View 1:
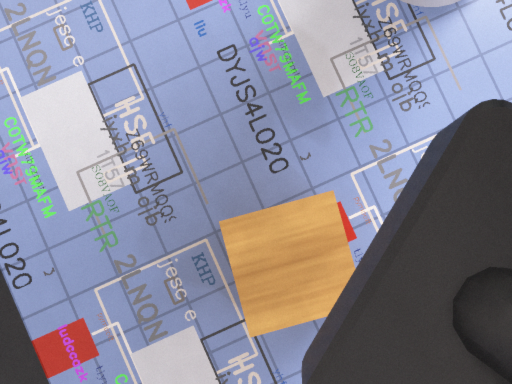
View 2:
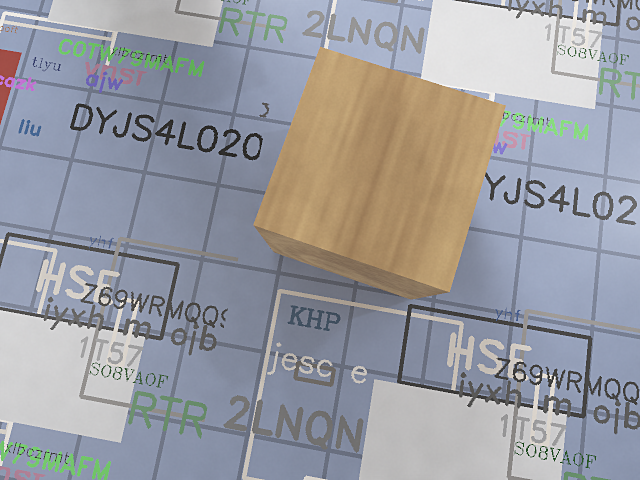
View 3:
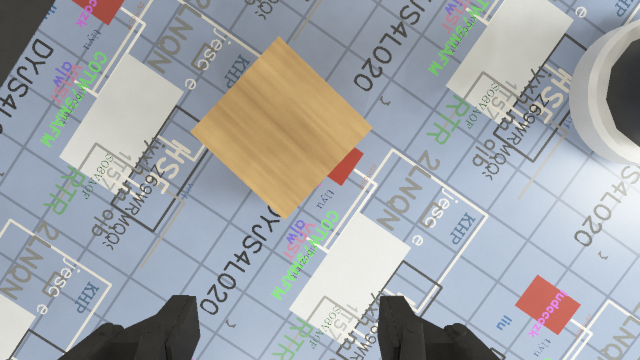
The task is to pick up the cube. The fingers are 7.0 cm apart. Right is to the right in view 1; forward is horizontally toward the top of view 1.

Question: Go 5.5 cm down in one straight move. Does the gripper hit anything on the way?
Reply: No
